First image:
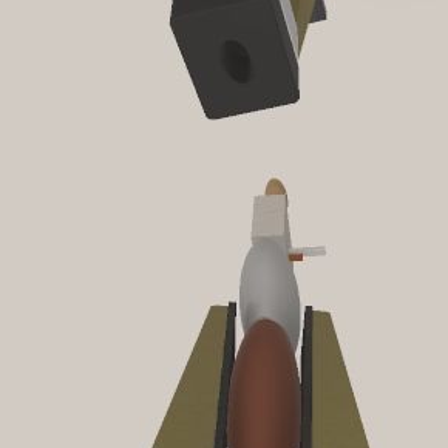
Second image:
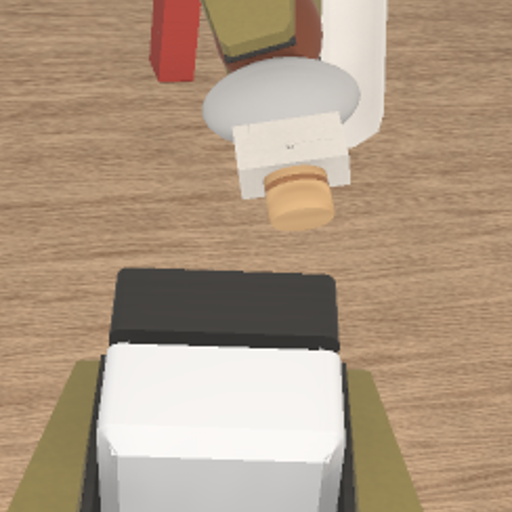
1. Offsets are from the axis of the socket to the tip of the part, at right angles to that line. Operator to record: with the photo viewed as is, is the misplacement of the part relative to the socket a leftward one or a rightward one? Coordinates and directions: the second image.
Rightward

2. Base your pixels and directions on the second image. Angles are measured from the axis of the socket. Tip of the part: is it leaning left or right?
Right.

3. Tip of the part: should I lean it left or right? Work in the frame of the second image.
Left.

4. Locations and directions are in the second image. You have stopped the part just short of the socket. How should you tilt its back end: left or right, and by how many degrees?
Right, 5°

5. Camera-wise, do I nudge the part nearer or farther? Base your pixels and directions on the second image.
nearer
